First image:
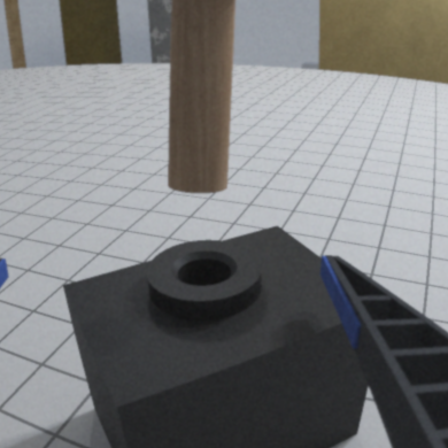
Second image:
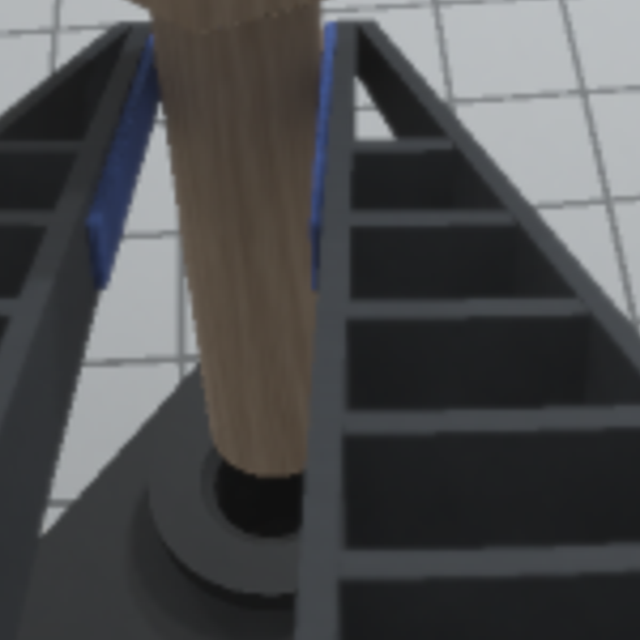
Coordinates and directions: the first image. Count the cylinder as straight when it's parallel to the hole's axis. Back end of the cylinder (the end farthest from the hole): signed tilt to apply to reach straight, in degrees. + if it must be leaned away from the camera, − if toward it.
-8.0°
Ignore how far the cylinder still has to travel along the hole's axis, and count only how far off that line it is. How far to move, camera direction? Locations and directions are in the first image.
5.8 mm away from the camera.
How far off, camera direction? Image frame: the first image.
5.8 mm too close to the camera.
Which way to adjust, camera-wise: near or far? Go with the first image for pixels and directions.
Far.
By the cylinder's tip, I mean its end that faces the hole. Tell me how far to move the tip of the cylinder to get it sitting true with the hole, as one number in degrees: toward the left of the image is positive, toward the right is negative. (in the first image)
-4.8°
